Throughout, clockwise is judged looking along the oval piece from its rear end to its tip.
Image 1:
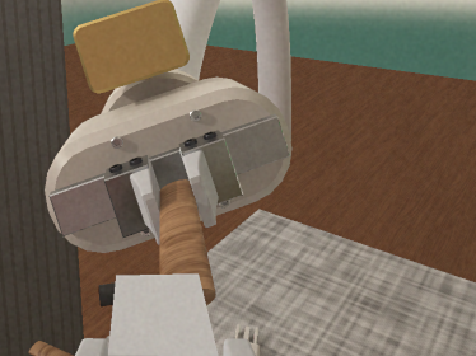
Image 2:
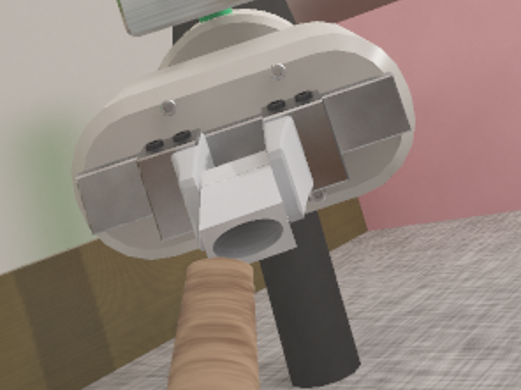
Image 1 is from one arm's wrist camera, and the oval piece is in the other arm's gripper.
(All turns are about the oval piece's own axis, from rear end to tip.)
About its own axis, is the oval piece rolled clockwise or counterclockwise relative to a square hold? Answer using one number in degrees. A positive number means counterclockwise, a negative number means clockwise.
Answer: 0
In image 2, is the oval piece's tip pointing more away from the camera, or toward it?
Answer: Away
